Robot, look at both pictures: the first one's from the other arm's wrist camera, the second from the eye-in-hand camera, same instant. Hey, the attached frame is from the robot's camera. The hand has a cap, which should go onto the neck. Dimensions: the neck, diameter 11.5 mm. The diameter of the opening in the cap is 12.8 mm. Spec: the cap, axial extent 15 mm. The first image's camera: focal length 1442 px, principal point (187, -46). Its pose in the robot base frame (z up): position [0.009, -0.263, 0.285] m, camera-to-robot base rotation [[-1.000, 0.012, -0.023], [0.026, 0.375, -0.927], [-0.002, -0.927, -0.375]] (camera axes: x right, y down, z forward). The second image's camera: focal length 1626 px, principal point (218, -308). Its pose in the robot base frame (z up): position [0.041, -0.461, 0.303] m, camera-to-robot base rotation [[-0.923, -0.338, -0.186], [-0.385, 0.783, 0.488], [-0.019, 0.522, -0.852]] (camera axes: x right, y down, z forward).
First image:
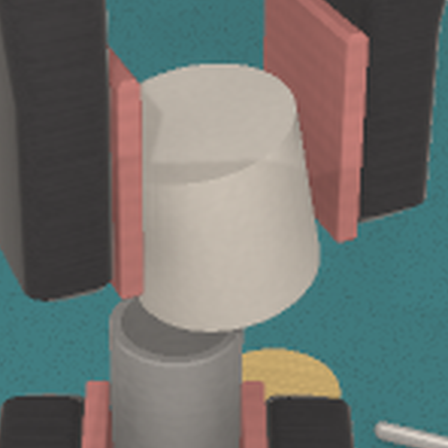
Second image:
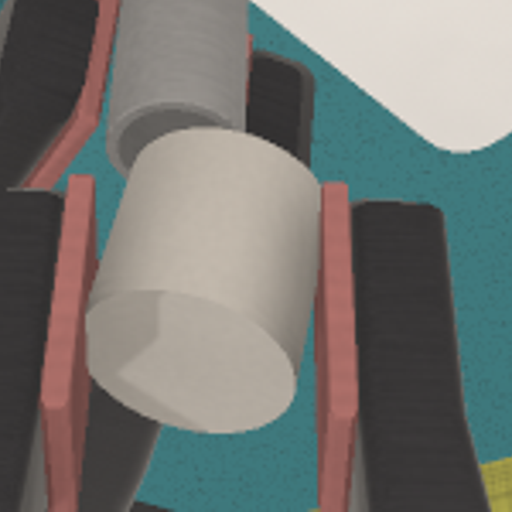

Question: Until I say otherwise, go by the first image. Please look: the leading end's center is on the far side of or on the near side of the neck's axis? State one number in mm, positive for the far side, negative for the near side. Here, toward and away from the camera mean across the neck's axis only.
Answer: 1.7
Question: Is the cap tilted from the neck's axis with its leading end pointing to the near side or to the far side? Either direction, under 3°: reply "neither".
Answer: Far side
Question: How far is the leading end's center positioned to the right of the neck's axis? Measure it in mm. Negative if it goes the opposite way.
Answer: 4.3
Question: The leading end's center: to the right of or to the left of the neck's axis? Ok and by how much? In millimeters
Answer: 4.3 mm right
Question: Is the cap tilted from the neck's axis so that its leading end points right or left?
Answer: Right
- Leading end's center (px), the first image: (226, 265)
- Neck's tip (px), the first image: (176, 320)
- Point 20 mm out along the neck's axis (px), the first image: (175, 114)
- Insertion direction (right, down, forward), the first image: [0.00, 0.92, 0.40]
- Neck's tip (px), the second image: (175, 149)
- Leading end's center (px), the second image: (229, 196)
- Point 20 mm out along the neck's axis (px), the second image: (161, 368)
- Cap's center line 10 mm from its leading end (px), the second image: (201, 303)
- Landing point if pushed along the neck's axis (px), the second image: (231, 153)
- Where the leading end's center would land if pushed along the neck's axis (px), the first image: (225, 308)
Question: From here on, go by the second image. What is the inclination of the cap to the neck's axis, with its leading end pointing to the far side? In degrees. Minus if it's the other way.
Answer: -1.1
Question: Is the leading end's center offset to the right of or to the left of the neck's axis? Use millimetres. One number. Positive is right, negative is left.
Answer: 4.6
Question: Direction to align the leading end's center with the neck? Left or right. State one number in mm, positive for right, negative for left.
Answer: -4.6
